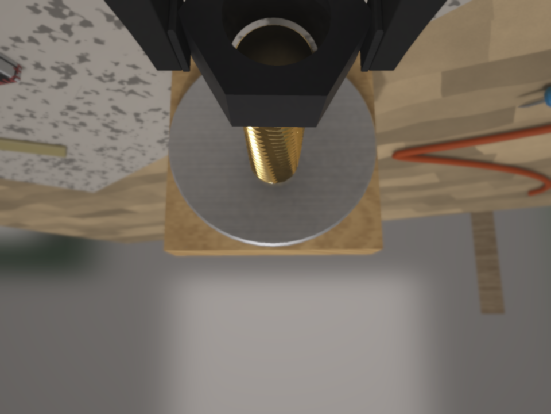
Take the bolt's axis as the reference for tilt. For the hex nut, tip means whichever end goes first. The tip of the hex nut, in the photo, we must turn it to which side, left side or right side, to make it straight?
right

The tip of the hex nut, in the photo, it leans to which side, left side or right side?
left

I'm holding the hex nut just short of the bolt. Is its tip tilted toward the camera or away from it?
Away from the camera.

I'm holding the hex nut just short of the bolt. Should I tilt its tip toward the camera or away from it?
Toward the camera.

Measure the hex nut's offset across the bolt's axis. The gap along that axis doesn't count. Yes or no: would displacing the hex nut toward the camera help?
No

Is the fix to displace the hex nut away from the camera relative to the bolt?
Yes

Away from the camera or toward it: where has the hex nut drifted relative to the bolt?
Toward it
